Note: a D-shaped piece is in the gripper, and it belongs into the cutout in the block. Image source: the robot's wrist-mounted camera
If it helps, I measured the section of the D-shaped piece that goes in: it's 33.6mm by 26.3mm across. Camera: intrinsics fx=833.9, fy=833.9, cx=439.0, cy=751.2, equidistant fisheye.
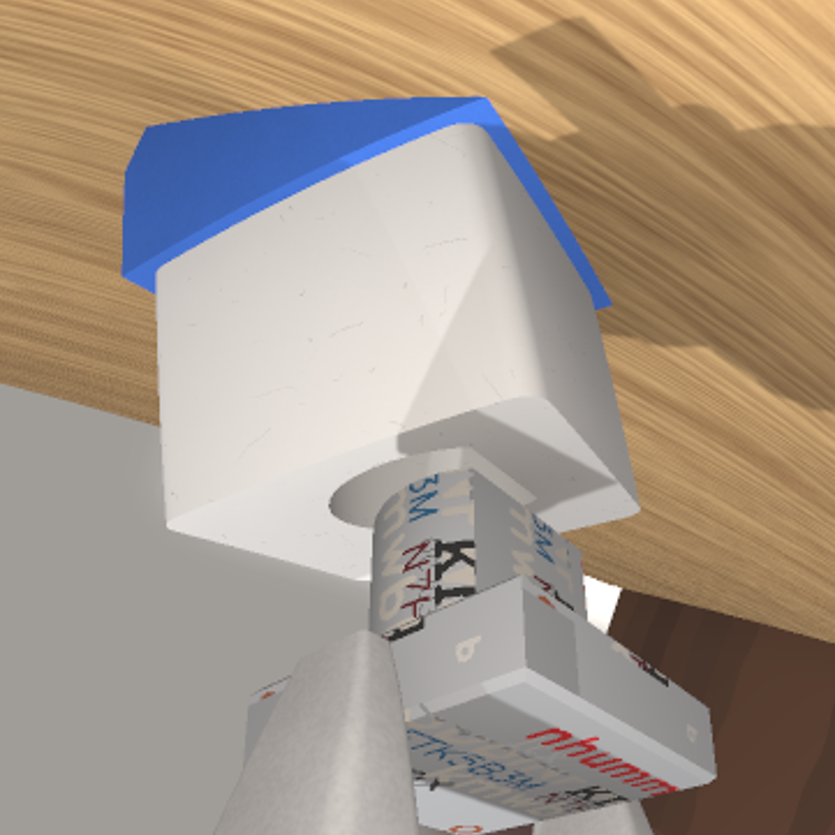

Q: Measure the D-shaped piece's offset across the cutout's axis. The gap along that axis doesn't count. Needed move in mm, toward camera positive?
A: 3 mm
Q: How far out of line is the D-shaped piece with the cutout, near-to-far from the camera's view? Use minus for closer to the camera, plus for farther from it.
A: +3 mm
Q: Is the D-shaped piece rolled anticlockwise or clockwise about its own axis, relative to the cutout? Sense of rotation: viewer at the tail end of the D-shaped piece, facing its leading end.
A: Anticlockwise
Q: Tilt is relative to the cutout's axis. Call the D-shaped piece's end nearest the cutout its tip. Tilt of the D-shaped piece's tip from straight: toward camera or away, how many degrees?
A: Away, 18.8°
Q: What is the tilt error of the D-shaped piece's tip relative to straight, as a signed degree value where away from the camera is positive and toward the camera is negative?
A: +18.8°
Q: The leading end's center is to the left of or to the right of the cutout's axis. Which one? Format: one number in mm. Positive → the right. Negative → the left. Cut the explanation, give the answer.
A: +5
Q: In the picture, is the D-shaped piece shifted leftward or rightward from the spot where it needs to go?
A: It's shifted rightward.
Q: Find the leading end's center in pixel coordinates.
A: [481, 535]
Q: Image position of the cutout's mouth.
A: [444, 493]
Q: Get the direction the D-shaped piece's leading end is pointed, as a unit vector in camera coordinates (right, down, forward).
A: [0.00, -0.94, 0.34]
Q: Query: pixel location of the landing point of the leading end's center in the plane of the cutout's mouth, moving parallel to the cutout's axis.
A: [474, 494]
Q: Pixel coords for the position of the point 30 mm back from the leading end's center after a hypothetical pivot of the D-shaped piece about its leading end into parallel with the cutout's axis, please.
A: [511, 726]
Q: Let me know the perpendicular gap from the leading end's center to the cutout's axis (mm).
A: 6 mm
